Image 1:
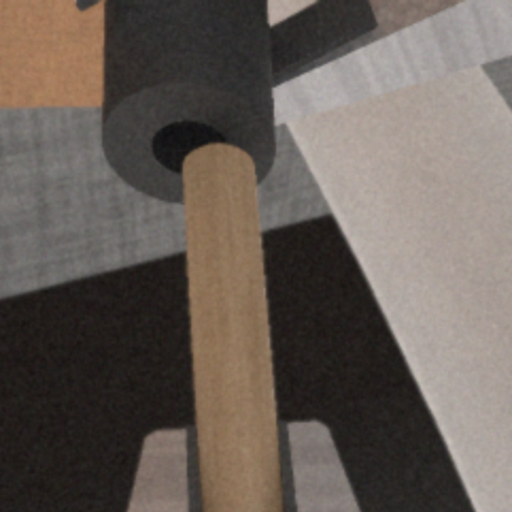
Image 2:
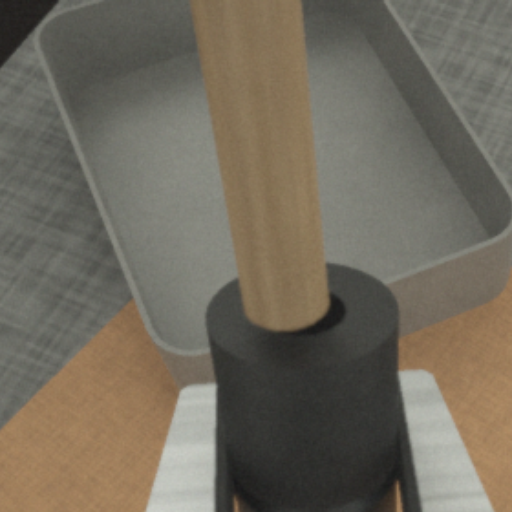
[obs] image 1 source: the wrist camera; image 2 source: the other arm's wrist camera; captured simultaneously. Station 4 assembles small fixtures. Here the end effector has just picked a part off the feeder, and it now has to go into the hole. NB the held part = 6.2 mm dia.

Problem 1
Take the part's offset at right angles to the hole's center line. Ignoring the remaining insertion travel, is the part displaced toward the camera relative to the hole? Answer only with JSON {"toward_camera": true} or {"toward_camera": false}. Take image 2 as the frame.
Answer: {"toward_camera": true}
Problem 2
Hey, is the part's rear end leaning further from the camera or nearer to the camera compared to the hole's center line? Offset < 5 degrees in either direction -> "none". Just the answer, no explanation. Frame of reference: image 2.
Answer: none
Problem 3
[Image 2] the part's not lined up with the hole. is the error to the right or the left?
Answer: to the left
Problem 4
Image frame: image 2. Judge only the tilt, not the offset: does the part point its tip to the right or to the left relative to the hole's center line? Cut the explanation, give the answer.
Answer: right
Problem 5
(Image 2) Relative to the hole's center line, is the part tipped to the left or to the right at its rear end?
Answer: left
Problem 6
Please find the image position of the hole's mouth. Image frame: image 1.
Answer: [190, 149]
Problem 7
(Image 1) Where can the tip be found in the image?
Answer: [218, 163]
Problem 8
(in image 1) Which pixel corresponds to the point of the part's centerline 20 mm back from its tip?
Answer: [233, 371]
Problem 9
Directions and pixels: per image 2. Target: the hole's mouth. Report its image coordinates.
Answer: [303, 310]
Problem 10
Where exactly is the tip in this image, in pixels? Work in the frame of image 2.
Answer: [287, 311]
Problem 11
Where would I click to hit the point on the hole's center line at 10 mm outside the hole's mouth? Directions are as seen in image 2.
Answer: [293, 188]
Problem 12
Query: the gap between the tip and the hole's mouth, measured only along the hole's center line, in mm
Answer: 1.4
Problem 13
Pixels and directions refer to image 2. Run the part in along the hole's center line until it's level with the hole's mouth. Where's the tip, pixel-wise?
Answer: [289, 327]
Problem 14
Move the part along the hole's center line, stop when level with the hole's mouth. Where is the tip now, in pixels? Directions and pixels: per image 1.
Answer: [218, 150]
